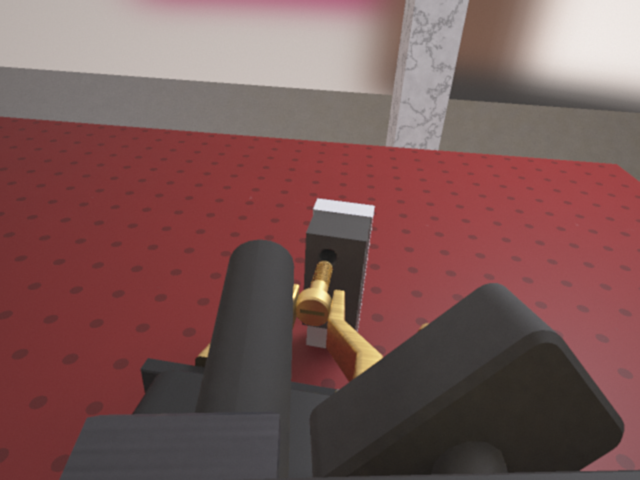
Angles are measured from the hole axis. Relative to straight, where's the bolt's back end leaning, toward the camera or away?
It's leaning toward the camera.
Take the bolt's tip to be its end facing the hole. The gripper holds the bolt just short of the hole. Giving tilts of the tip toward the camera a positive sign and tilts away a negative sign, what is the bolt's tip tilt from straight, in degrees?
-3°
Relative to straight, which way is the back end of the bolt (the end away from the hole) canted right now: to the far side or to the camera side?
Camera side
